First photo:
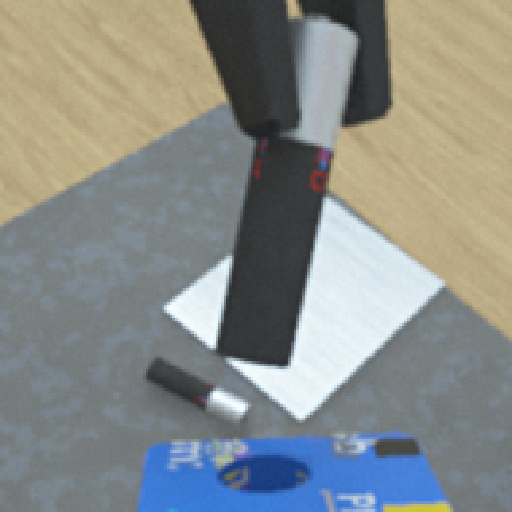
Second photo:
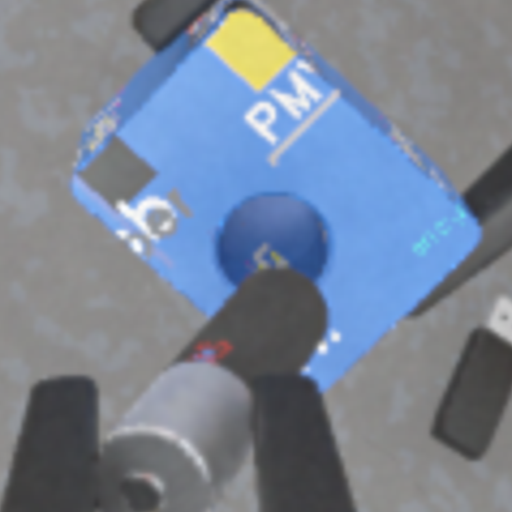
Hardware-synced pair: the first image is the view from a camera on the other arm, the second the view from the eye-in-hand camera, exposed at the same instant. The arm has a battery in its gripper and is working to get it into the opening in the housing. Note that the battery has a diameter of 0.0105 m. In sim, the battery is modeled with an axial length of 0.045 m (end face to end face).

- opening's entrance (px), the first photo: (264, 470)
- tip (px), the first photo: (251, 360)
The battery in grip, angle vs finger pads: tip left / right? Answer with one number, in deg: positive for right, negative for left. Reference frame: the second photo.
18
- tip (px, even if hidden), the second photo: (281, 312)
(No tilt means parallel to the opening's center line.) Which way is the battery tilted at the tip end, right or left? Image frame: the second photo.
Right
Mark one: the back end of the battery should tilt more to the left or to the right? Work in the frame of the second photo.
right
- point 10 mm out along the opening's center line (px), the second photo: (280, 278)
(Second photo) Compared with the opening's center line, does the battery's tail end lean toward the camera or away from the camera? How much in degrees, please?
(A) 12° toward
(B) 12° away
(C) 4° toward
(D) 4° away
C
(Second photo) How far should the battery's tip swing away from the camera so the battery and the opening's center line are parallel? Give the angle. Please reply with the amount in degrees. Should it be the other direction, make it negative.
-4
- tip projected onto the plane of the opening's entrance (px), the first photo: (254, 465)
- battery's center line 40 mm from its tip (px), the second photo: (163, 468)
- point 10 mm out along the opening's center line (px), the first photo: (262, 401)
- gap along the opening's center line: 0.015 m
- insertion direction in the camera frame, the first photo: [0.01, 0.95, 0.32]
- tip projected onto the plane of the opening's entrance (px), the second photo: (271, 267)
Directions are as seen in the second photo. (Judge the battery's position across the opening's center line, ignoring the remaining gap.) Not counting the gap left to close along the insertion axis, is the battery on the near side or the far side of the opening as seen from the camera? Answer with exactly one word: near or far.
far
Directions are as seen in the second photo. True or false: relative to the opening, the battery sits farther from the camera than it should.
True
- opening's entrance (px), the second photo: (273, 250)
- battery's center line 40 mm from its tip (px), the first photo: (312, 59)
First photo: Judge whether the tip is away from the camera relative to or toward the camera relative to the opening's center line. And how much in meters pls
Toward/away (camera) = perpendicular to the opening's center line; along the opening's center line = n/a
away, 0.002 m
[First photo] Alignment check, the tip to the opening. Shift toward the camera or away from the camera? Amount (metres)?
toward, 0.002 m
